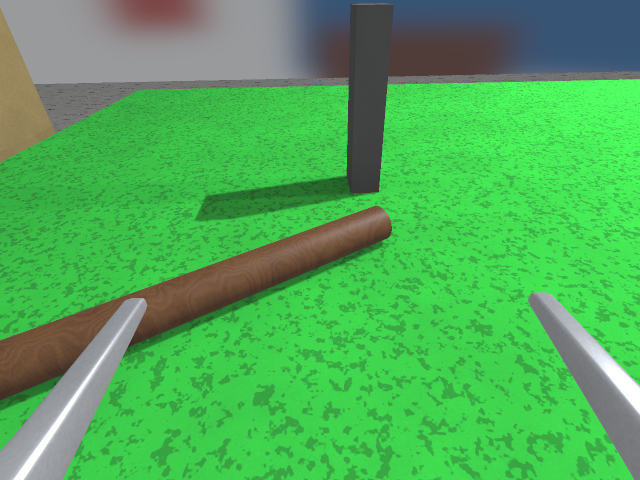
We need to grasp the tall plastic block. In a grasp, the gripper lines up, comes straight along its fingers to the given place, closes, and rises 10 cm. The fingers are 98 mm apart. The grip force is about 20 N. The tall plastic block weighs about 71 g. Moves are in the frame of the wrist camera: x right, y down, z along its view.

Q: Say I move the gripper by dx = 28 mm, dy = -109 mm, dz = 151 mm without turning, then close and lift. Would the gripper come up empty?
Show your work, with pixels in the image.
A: Open fingertips: (295, 103) and (440, 100)
Their height above the table: 63 mm
Way in: clear.
The fingers overlap it by 12 mm from their tips.
Width at the pads: 20 mm
Once gripped, the pads press on it head-on.
Weight: about 71 g
Center of mass: (365, 105)
The pads can hold that.
Answer: No.

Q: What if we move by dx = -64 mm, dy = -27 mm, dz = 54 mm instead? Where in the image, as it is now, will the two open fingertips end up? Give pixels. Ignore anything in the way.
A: (53, 214) and (293, 210)

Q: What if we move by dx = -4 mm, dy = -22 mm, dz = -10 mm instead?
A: (109, 214) and (535, 207)
